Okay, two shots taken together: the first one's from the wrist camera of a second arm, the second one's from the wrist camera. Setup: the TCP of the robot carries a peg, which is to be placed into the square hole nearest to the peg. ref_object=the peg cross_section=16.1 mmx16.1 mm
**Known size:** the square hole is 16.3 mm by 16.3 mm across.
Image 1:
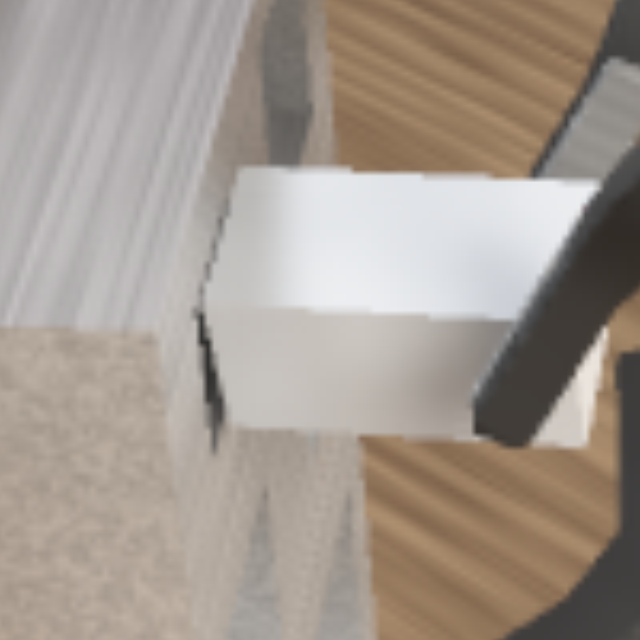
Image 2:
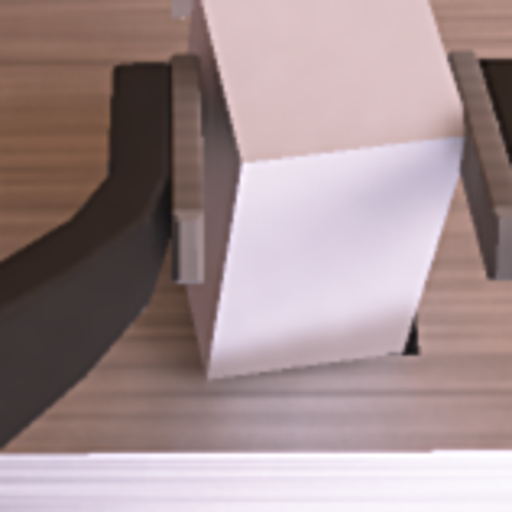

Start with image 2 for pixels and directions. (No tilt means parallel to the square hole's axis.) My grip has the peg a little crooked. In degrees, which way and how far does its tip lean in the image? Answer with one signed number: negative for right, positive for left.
4.3°

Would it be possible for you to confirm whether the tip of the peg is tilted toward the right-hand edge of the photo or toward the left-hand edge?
It is tilted toward the left-hand edge.

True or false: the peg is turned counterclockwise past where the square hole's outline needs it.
True

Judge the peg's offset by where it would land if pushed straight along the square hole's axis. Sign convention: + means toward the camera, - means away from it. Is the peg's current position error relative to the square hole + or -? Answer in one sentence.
The error is +.

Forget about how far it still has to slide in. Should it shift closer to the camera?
No

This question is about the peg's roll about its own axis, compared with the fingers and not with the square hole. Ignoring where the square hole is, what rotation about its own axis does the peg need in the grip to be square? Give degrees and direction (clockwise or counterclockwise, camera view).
10.4° clockwise

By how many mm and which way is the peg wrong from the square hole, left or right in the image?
2.3 mm left

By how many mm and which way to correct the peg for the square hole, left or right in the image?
2.3 mm right

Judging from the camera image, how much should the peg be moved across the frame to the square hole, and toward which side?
2.3 mm toward the right
